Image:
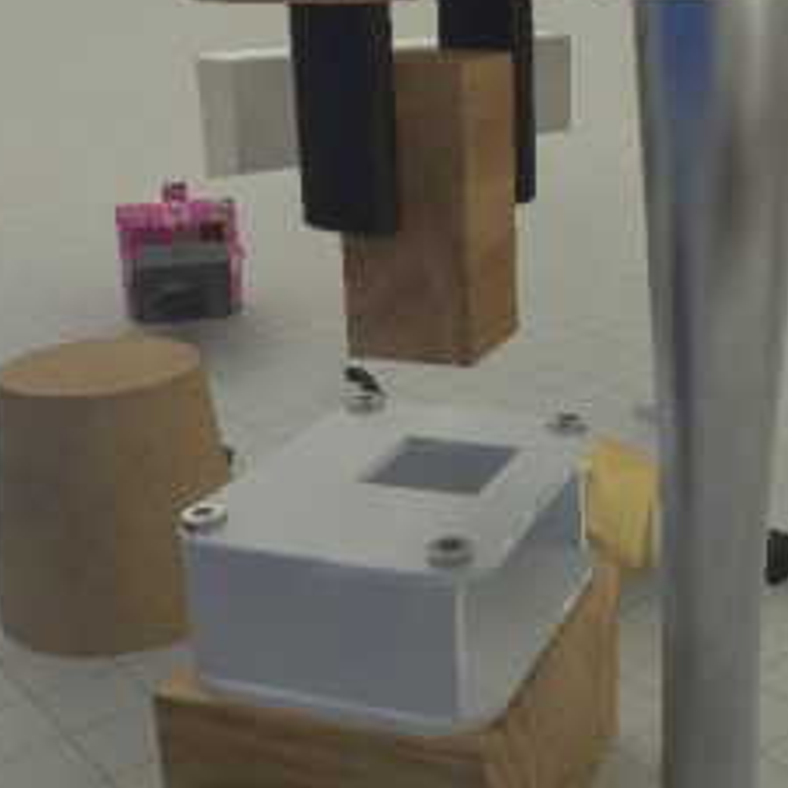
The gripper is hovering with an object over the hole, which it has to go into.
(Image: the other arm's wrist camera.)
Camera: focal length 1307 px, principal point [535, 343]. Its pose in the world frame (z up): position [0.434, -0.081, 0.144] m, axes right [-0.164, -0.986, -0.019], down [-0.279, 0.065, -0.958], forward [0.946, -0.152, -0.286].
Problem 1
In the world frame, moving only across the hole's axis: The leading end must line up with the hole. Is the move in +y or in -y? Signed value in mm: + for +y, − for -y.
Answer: 0.3
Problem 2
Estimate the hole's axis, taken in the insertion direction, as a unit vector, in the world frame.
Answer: [0.00, 0.00, -1.00]
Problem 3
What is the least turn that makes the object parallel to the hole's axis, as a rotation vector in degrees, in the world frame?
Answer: [0, 0, 0]
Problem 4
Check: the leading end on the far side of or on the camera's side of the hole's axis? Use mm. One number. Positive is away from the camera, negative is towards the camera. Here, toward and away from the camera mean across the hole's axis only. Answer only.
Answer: -0.1
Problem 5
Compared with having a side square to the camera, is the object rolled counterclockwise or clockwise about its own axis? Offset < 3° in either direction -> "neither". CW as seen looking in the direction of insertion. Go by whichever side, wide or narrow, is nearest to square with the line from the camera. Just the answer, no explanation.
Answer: clockwise
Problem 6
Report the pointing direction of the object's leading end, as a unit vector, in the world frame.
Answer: [0.00, 0.00, -1.00]
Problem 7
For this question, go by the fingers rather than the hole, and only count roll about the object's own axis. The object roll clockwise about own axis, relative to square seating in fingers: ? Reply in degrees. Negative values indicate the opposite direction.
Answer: -19
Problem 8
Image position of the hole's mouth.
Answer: [439, 464]
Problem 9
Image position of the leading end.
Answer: [435, 344]
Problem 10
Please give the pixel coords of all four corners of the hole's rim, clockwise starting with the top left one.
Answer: [351, 481], [406, 435], [522, 448], [475, 496]
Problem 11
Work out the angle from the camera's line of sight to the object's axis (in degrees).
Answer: 74
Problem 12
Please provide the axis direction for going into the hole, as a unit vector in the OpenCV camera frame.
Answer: [0.02, 0.96, 0.29]
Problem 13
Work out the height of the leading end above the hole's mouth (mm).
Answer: 20.5
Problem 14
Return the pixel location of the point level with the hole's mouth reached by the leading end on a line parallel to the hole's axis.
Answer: [440, 464]
